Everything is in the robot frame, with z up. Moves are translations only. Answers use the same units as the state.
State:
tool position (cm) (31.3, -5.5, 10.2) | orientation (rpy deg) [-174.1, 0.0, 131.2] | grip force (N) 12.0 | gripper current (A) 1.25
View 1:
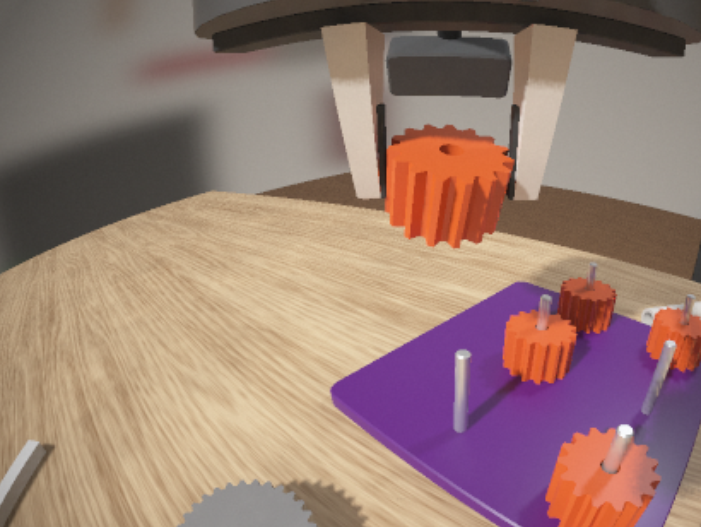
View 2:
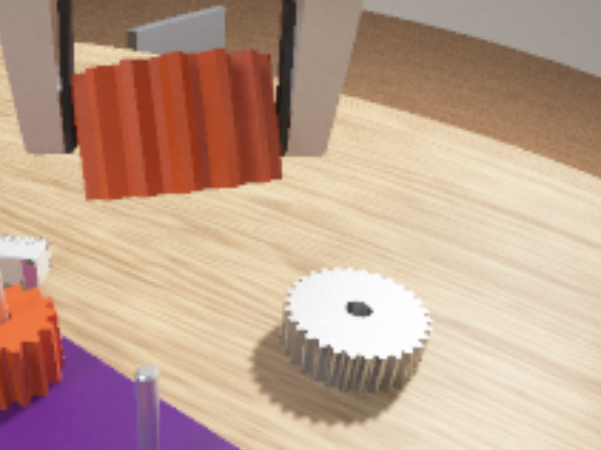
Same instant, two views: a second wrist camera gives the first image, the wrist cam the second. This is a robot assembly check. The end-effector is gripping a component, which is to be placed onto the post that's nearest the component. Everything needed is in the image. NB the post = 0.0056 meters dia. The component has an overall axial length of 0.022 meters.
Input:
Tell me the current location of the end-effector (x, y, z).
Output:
(31.3, -5.5, 10.2)

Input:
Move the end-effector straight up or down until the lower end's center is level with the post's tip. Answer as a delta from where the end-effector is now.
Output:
(0.0, 0.0, -5.0)

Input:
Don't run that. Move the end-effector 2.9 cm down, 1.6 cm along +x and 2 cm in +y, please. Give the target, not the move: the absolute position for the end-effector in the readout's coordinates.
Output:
(32.9, -3.5, 7.3)
